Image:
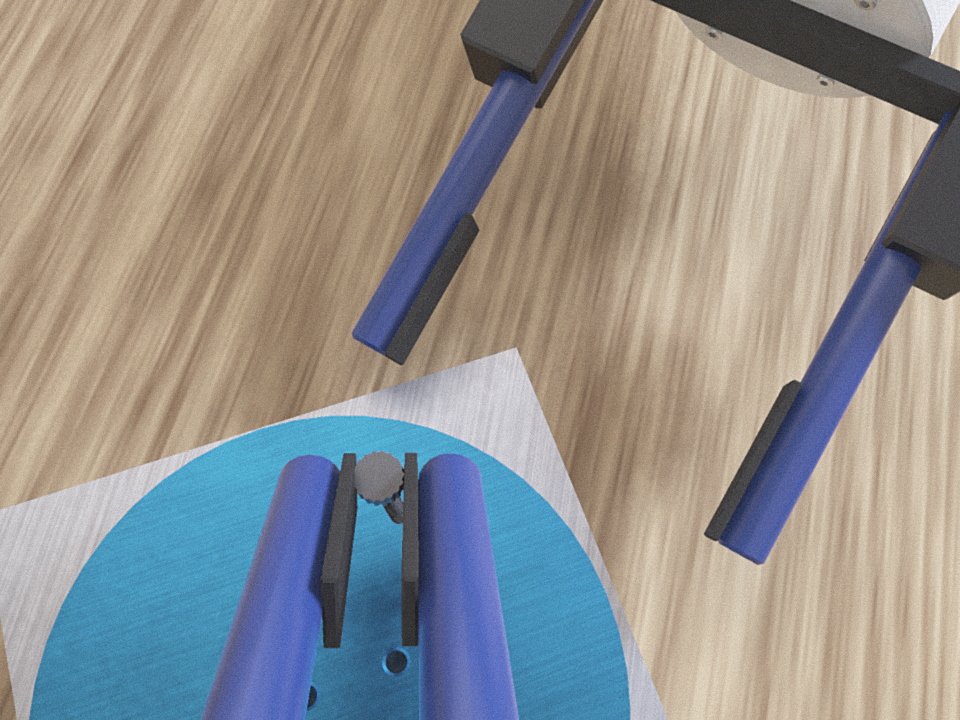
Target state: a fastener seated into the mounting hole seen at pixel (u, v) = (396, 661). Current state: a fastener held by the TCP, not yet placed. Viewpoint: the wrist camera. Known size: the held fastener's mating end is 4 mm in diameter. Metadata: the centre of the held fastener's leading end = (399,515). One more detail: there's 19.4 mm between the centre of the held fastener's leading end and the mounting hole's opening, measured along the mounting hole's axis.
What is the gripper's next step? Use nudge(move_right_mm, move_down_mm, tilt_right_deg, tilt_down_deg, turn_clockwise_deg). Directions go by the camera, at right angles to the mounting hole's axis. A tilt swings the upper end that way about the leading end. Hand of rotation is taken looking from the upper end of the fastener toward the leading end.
nudge(0.0, 28.9, 6, 1, 0)
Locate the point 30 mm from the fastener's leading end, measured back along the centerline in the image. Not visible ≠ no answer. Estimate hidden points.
(378,477)
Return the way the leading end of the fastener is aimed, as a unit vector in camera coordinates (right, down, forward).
[0.04, 0.40, 0.92]
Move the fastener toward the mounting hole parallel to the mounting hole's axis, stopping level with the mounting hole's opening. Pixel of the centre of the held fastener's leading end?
(400,532)
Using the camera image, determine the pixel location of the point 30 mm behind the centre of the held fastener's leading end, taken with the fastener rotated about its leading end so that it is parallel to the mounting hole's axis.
(396,481)
